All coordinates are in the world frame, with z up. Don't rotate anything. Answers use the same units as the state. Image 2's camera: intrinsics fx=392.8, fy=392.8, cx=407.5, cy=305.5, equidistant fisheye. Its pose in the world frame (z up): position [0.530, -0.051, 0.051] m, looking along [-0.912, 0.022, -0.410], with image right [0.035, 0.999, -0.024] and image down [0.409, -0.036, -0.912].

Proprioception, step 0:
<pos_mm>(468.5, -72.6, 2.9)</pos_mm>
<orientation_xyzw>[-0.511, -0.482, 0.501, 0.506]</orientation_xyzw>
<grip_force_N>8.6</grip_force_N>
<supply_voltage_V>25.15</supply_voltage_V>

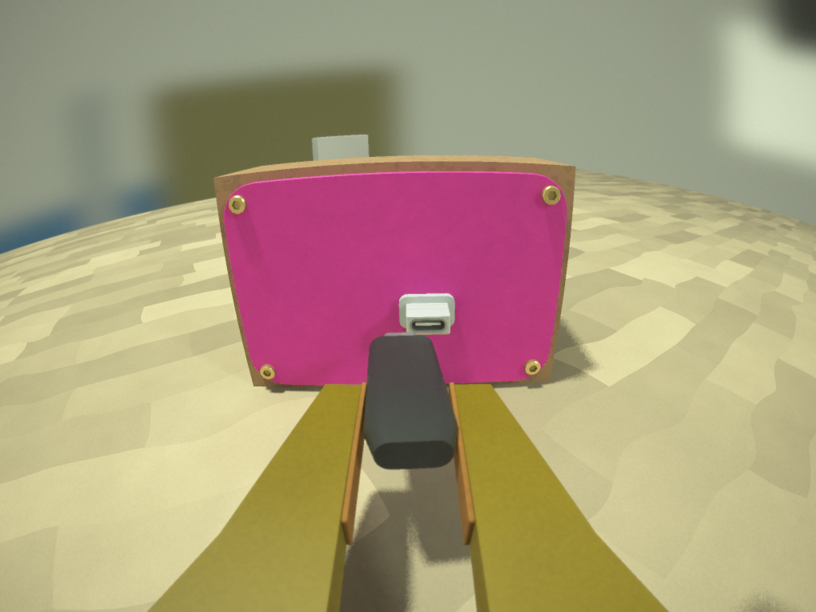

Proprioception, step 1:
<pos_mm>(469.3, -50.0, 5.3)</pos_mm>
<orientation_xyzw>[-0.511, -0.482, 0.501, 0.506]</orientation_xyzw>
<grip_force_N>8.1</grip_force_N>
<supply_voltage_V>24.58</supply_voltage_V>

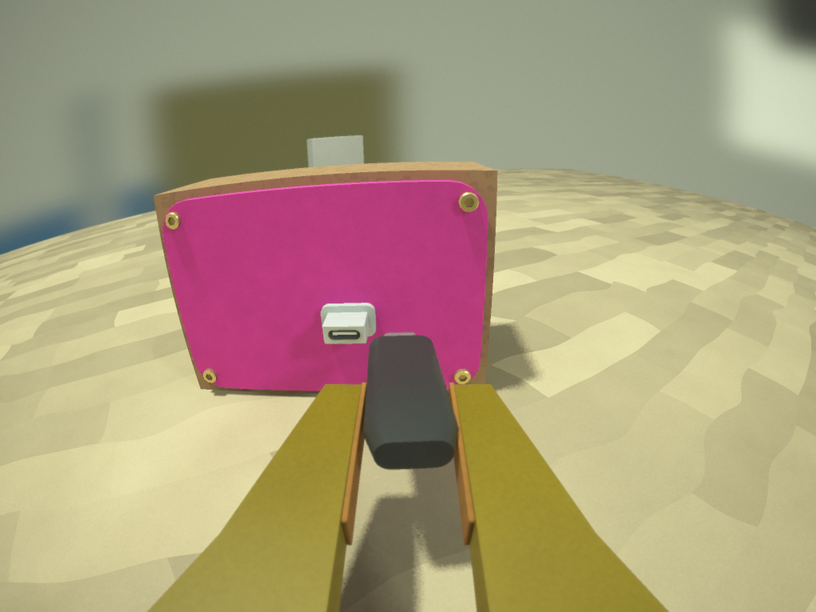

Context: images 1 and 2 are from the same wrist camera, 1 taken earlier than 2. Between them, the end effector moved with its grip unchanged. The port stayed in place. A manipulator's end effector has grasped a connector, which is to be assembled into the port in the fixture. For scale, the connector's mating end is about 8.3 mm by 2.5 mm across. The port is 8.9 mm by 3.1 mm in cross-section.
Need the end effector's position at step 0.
(468.5, -72.6, 2.9)
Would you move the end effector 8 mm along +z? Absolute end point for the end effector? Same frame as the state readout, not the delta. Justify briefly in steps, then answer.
Now at (469.3, -50.0, 5.3)
Move by (0.0, 0.0, 8.0)
x: 469.3 + 0.0 = 469.3
y: -50.0 + 0.0 = -50.0
z: 5.3 + 8.0 = 13.3
Answer: (469.3, -50.0, 13.3)
